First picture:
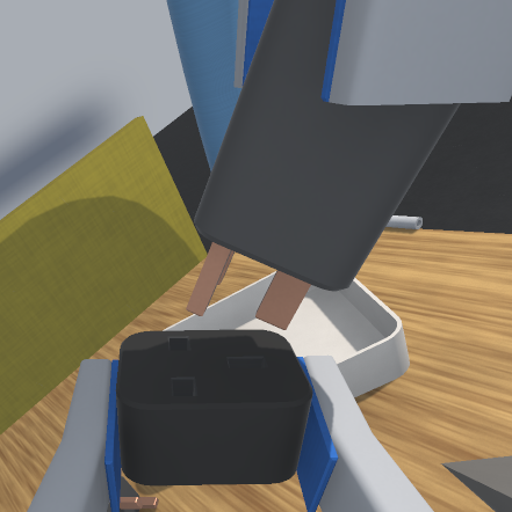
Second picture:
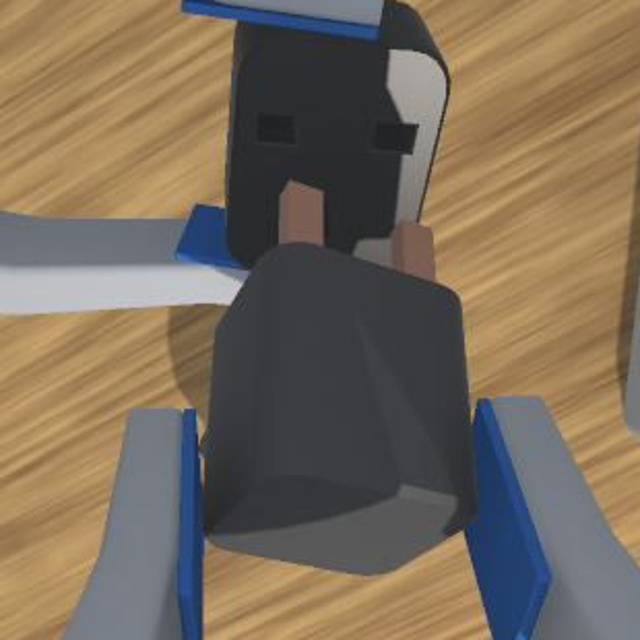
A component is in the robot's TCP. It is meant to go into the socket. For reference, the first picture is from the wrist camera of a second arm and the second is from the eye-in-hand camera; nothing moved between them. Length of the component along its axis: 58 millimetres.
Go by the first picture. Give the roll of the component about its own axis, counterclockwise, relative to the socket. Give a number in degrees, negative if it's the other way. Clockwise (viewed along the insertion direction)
-17
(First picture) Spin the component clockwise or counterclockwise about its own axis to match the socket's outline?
counterclockwise
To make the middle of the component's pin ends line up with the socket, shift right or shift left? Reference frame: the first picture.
left
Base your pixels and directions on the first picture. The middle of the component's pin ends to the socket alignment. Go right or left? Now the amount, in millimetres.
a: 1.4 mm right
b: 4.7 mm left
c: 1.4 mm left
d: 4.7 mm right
b
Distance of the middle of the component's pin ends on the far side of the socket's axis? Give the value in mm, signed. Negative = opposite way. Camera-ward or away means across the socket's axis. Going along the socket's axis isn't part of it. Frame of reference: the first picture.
1.0
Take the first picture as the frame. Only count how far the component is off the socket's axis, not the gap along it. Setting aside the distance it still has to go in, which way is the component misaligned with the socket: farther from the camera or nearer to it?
Farther
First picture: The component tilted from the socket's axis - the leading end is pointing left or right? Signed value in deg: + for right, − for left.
-19
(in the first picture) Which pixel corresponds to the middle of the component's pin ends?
(241,309)
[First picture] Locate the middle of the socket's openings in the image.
(218,362)
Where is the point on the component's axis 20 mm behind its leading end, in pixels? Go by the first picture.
(279,229)
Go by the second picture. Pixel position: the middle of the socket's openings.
(328,182)
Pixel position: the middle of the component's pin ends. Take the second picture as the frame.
(333,244)
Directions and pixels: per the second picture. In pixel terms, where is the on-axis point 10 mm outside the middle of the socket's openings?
(333,207)
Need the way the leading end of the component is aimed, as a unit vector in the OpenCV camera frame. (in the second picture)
[0.04, -0.89, 0.44]
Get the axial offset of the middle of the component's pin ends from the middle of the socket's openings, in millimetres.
14.8
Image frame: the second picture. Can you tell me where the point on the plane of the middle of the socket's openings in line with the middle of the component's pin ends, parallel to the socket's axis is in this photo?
(325,205)
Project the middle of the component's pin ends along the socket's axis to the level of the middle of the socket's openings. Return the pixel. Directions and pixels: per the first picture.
(236,362)
